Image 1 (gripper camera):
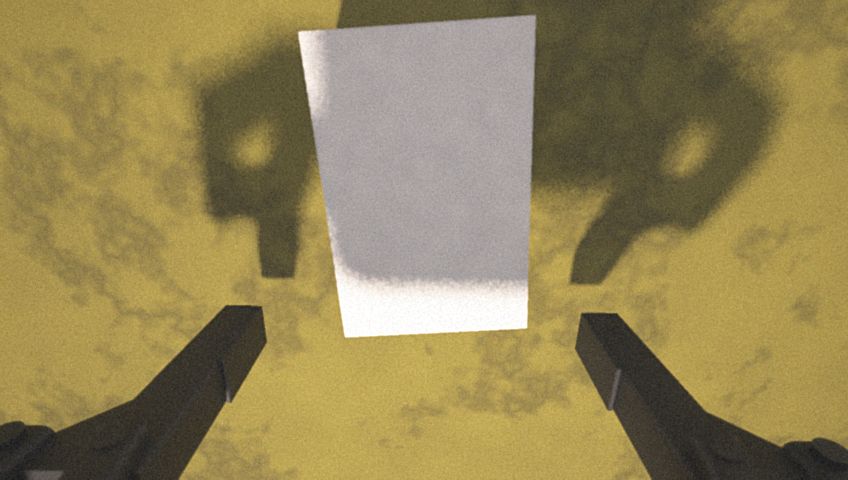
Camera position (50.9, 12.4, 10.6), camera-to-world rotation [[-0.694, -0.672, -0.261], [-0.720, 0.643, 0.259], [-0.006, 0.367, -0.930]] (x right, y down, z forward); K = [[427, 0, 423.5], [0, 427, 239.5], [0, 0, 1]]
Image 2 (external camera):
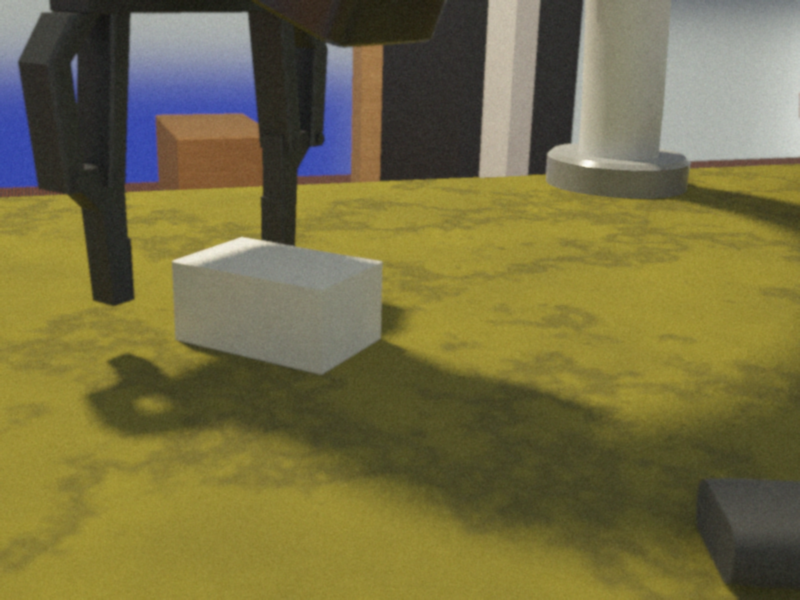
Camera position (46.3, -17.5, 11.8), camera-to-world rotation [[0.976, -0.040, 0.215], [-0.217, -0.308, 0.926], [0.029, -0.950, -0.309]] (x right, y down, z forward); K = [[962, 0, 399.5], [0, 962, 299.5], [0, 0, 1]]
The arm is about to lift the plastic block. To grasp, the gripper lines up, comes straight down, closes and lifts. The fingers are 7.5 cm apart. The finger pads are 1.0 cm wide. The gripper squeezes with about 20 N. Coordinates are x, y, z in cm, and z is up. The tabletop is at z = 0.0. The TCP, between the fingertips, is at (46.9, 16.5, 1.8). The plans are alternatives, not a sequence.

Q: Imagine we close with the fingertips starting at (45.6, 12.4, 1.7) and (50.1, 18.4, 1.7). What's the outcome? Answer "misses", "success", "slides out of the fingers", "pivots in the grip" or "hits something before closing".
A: success

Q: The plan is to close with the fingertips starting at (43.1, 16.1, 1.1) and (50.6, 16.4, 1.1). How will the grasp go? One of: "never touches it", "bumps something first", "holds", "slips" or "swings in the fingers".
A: slips

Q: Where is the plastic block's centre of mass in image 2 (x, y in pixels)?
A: (278, 300)

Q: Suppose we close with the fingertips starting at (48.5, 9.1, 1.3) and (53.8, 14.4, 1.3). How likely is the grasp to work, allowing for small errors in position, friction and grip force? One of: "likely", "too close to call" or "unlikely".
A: likely

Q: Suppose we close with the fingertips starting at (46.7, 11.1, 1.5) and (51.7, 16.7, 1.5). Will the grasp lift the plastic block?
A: Yes.

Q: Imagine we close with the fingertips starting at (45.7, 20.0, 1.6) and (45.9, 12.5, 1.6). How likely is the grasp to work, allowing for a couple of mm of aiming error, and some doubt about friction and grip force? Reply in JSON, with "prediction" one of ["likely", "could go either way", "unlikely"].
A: {"prediction": "unlikely"}

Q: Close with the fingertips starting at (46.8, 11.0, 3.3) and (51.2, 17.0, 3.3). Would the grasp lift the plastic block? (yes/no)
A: no

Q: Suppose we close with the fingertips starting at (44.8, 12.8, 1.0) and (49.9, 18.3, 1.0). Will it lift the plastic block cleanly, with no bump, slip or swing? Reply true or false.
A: true

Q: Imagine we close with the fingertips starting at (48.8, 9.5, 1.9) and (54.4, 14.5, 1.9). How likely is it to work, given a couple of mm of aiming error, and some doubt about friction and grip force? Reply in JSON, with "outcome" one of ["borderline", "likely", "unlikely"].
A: {"outcome": "borderline"}

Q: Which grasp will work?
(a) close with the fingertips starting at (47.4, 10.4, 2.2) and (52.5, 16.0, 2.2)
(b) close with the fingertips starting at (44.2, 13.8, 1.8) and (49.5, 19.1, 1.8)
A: (a)
